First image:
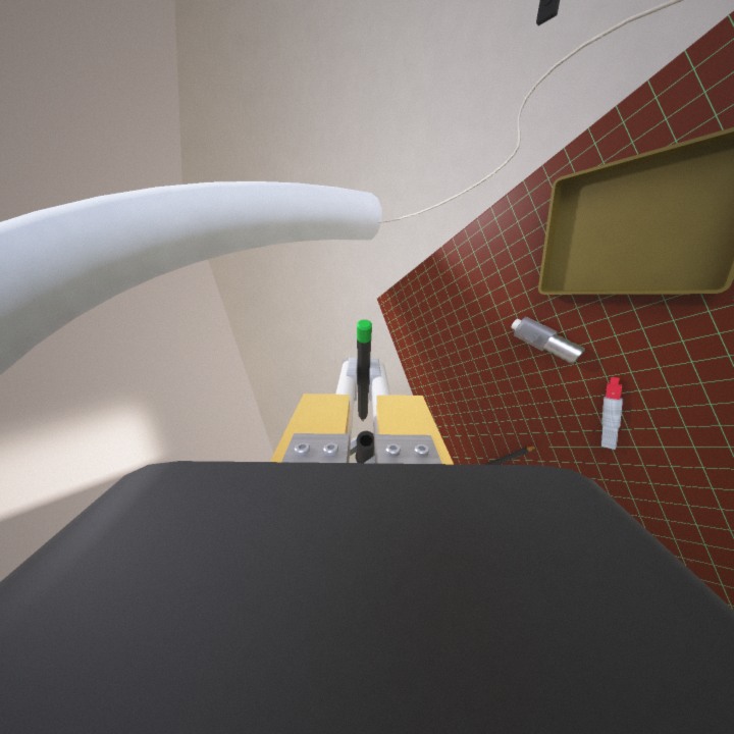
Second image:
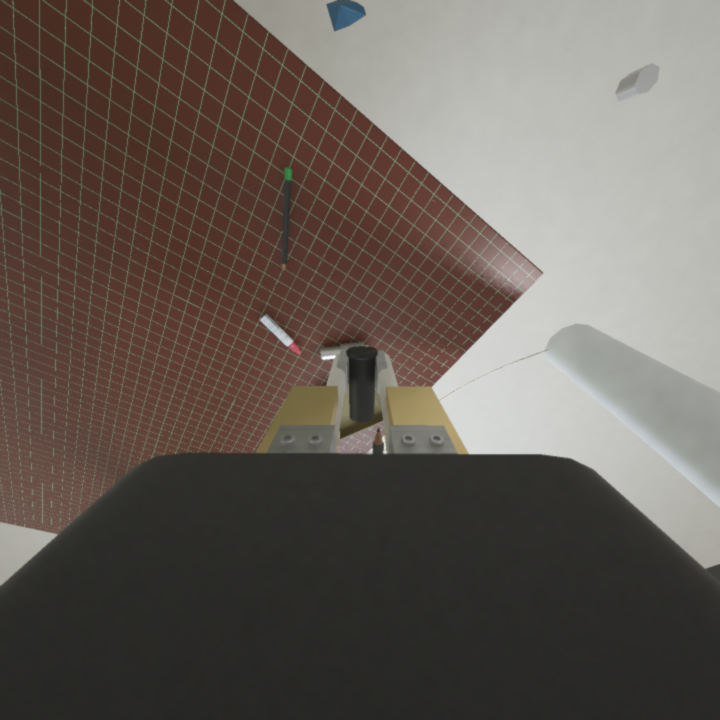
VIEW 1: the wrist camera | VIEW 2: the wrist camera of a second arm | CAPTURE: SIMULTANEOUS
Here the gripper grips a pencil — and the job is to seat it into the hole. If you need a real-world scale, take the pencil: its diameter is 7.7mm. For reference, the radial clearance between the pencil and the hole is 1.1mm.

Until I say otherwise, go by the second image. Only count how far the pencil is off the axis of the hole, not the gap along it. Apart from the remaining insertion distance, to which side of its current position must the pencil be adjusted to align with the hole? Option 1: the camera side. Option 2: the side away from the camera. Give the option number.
1
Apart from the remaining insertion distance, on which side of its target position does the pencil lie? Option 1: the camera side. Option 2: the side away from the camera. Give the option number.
2
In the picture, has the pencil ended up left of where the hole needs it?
No
